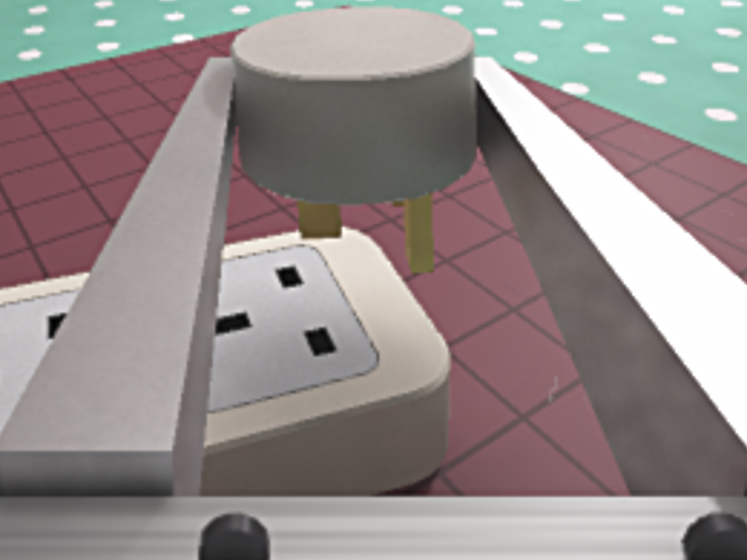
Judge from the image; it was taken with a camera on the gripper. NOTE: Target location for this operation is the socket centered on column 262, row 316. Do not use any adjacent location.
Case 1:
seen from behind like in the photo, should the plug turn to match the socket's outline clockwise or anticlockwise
anticlockwise
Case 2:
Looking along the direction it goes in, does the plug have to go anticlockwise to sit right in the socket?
Yes
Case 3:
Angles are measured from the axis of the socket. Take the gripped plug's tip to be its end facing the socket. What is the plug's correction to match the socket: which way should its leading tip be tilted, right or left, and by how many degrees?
Left, 2 degrees
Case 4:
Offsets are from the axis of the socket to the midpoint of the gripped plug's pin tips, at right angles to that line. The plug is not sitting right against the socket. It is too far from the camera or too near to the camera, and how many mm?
Too near to the camera, by 14 mm.
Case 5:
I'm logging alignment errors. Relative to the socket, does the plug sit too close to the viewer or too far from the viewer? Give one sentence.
It sits too close to the viewer.
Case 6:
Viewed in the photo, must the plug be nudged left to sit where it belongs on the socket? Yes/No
Yes
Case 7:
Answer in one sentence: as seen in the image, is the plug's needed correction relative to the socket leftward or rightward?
Its needed correction is leftward.
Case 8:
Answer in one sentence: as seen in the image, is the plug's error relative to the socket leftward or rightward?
Its error is rightward.
